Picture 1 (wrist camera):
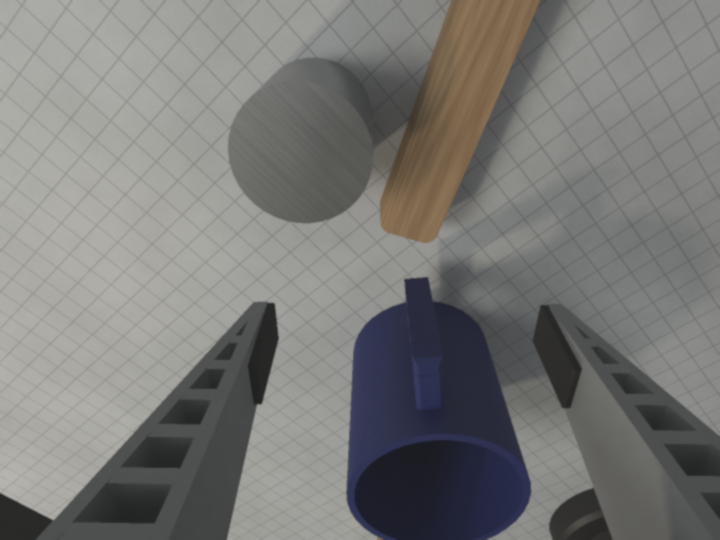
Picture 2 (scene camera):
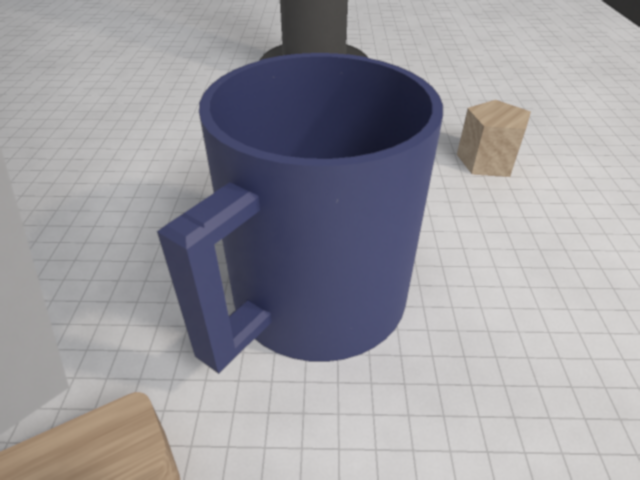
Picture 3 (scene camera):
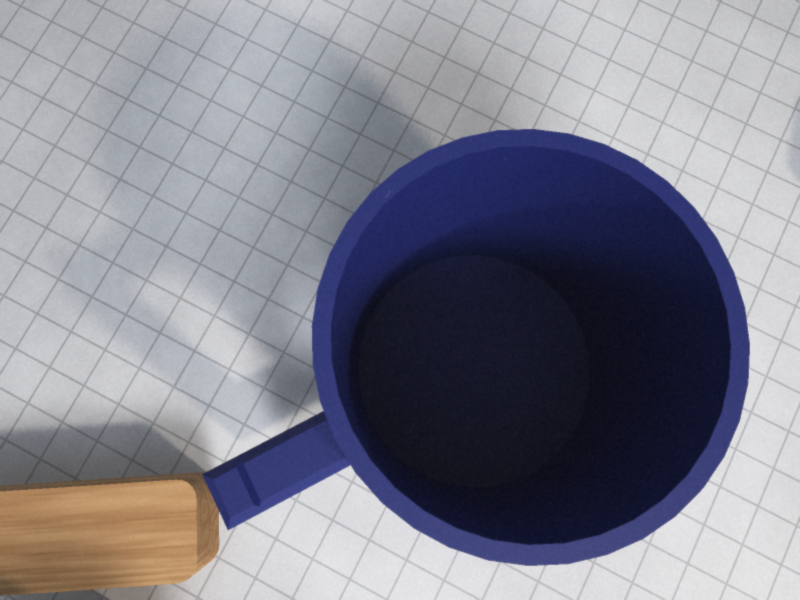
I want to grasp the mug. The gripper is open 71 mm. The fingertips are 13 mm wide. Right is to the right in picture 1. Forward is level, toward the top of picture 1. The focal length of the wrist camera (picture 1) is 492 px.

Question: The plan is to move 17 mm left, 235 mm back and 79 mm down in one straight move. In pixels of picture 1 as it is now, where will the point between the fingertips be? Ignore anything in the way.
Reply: [356, 537]

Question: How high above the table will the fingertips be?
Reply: 40 mm

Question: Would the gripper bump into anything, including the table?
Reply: Yes.
